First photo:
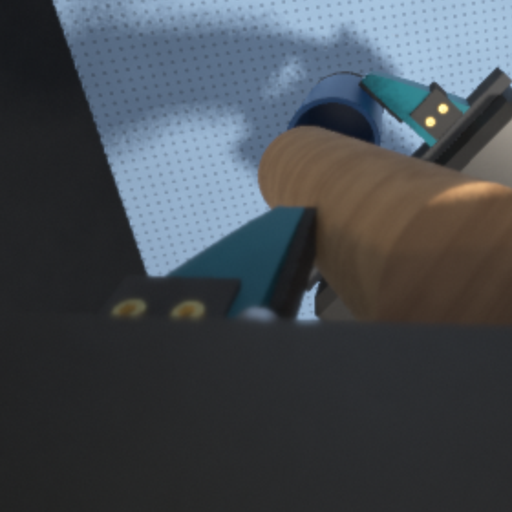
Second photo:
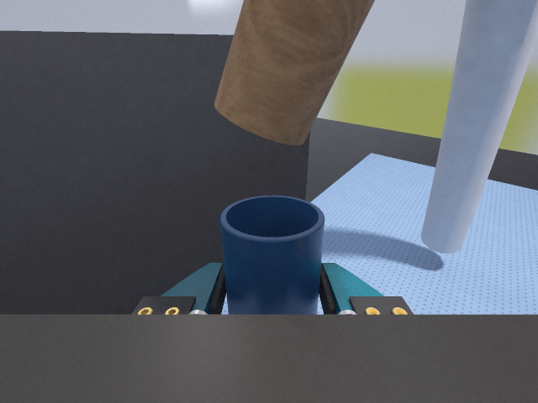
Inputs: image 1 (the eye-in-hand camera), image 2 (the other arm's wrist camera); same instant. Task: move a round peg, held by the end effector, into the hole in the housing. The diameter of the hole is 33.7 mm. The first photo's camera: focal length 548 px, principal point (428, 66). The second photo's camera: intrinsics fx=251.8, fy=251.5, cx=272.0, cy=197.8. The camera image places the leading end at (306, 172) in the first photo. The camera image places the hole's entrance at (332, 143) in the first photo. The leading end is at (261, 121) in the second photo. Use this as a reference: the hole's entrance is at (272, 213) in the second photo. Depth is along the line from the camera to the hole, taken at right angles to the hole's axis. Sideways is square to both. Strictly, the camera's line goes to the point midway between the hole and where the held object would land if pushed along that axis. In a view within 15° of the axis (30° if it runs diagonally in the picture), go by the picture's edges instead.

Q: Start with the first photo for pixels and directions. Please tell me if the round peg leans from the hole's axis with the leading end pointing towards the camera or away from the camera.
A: Away
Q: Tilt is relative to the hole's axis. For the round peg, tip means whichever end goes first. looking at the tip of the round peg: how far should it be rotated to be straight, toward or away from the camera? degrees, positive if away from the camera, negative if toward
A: -19.0°
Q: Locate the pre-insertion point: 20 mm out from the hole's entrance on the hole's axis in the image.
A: (326, 160)
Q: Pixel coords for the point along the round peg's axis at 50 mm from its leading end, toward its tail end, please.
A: (349, 202)
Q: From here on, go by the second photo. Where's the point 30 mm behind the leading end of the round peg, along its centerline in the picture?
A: (300, 20)
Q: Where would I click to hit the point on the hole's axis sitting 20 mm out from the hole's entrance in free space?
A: (272, 160)
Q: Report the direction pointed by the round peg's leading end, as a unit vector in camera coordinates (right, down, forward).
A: [-0.39, 0.79, 0.48]
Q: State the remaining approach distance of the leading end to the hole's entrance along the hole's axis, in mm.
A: 32.1 mm
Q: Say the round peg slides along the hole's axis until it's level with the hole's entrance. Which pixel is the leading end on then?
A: (262, 209)
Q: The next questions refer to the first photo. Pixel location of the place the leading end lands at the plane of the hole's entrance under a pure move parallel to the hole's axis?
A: (319, 143)
